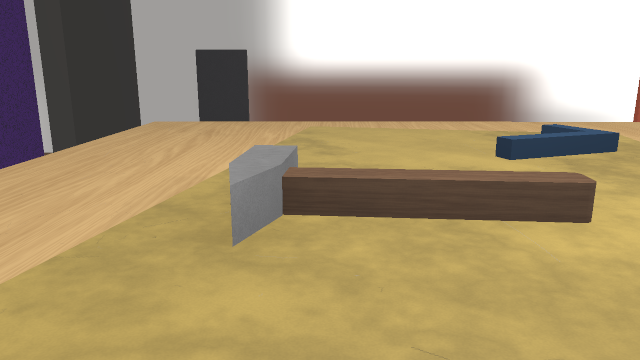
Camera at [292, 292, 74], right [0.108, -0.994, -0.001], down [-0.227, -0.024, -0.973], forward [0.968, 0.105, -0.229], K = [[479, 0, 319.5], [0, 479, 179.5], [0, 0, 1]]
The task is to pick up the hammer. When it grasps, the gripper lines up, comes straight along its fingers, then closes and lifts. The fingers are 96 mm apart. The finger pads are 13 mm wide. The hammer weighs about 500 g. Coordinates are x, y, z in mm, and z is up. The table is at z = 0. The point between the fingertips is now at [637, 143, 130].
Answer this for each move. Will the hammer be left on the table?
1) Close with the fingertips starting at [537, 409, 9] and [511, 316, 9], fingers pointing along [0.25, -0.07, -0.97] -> No
